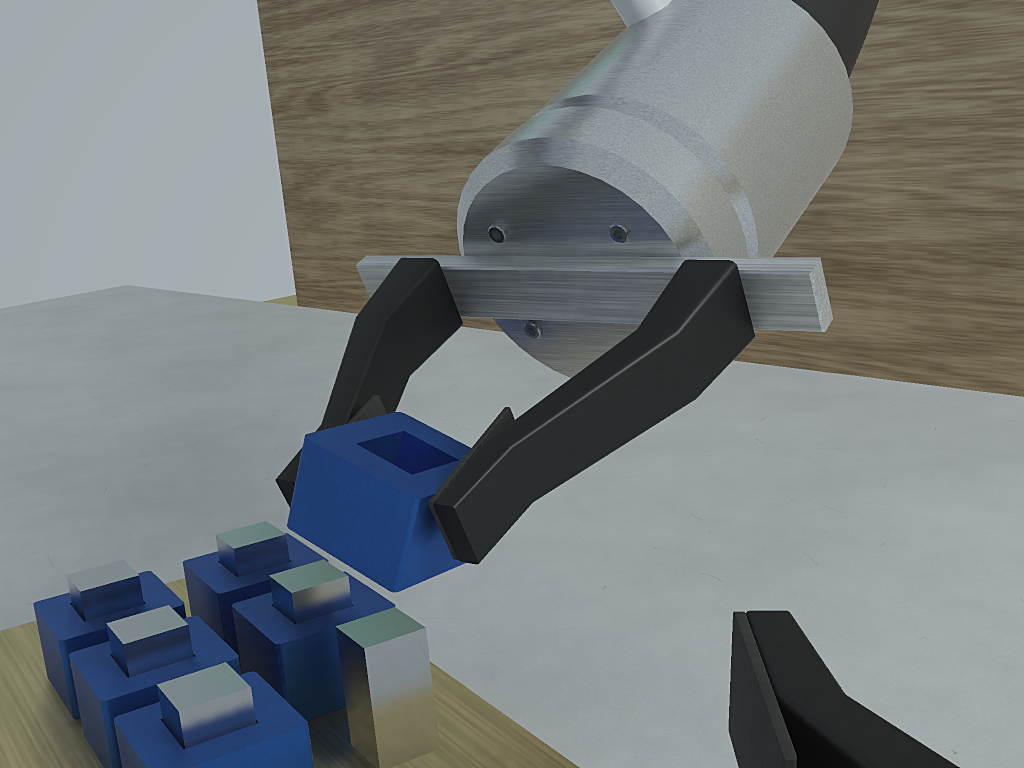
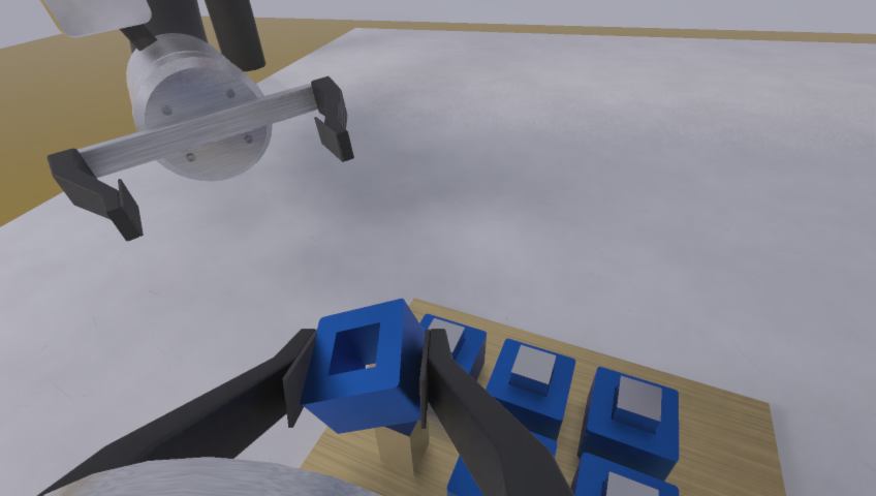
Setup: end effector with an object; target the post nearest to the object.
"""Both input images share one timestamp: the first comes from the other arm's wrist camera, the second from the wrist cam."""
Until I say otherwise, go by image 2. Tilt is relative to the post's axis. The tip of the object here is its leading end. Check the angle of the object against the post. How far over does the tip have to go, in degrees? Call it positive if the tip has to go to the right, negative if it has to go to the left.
-20°
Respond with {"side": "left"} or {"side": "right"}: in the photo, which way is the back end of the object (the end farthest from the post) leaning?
{"side": "left"}
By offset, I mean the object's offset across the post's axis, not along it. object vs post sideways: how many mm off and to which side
4.0 mm, left
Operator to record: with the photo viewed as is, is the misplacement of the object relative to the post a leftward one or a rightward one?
Leftward
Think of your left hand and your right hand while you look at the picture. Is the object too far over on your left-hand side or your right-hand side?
It's too far over on the left-hand side.
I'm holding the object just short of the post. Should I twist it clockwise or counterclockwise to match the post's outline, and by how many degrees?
Clockwise, 22 degrees.
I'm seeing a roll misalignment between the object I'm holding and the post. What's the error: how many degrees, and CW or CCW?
22° CCW
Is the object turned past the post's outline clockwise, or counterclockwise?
counterclockwise
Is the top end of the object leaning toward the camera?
Yes
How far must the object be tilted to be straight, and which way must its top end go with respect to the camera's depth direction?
2 degrees, top end away from the camera
